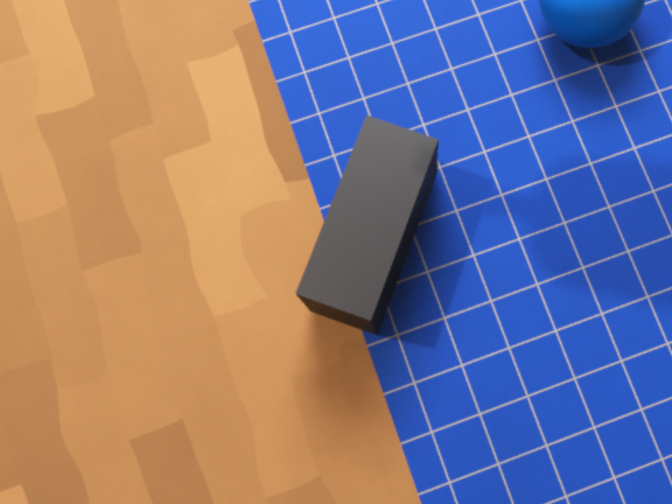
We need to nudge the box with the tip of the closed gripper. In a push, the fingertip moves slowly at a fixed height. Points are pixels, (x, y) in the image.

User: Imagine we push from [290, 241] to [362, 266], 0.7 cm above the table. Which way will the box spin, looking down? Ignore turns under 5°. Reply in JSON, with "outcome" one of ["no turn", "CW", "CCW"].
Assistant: {"outcome": "CCW"}
